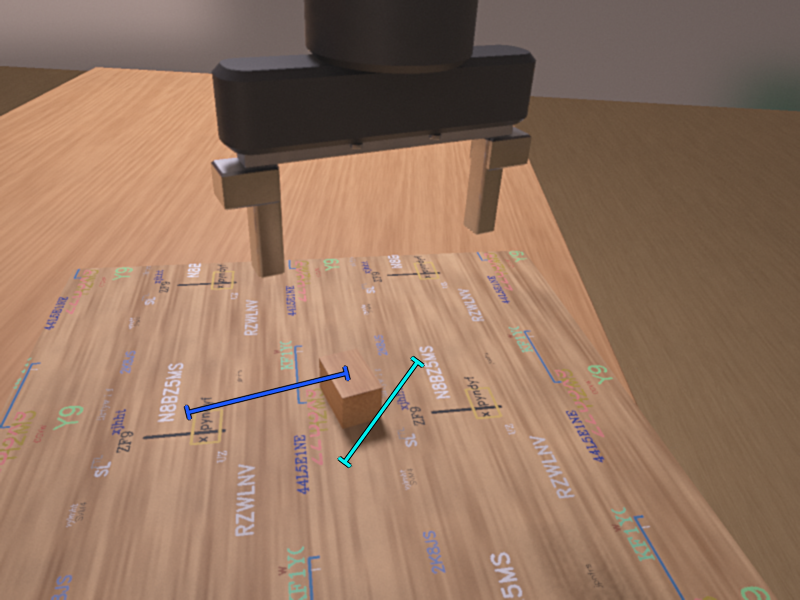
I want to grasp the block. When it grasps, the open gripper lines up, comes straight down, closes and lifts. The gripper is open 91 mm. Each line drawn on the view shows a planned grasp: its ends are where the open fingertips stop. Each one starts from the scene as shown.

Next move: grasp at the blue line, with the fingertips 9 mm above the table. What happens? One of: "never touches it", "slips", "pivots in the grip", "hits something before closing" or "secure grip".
hits something before closing

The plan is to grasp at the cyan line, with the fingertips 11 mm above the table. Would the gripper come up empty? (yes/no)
yes
